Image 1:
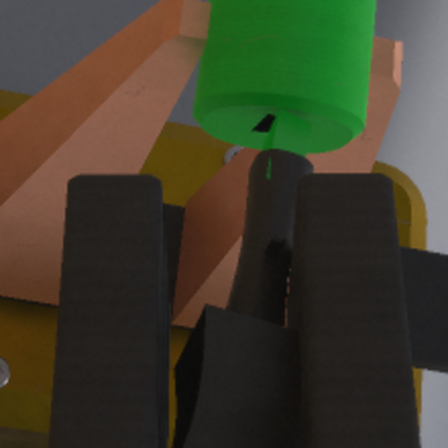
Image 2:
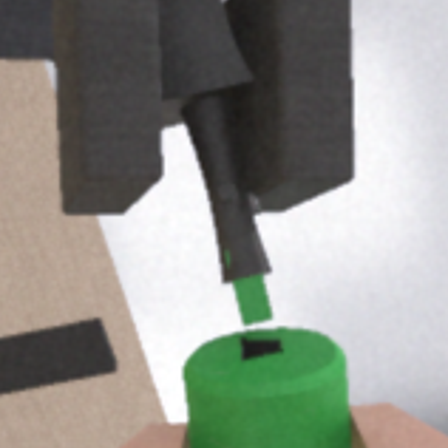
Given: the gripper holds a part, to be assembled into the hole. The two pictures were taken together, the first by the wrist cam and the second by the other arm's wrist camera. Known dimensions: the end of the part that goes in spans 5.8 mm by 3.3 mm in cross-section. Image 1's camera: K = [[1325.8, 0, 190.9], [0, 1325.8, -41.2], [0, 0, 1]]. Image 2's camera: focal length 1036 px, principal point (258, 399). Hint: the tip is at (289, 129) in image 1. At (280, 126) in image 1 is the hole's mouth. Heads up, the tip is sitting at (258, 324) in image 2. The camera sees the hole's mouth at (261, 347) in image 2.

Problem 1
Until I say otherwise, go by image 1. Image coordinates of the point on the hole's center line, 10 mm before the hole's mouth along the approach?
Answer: (268, 231)
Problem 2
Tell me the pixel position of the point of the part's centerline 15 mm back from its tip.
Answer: (262, 271)
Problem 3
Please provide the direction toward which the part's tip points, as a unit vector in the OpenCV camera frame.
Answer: [0.20, -0.72, 0.67]
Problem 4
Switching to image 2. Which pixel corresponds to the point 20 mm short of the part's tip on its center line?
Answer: (211, 131)
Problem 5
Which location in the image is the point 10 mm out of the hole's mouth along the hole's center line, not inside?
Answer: (252, 249)
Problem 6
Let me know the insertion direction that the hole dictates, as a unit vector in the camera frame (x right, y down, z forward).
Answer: [0.09, 0.92, 0.38]
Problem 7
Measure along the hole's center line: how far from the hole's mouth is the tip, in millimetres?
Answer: 1.2 mm
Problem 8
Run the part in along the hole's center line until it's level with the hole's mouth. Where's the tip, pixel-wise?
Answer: (259, 335)
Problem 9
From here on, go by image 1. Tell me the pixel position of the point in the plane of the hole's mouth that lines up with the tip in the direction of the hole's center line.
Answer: (290, 116)
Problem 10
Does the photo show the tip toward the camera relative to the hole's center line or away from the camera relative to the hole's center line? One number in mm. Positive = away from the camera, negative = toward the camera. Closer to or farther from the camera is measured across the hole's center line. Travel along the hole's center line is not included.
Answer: -3.7
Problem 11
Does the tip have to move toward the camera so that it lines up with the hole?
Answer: No
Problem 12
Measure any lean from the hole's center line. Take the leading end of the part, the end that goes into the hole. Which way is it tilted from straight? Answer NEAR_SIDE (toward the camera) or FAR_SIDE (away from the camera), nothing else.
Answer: FAR_SIDE
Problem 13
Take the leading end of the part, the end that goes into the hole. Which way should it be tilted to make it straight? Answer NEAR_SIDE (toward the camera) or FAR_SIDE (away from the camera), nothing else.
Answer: NEAR_SIDE
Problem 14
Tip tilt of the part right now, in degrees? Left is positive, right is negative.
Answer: -4°
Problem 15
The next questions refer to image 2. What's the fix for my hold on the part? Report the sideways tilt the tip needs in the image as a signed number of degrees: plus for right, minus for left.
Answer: -8°
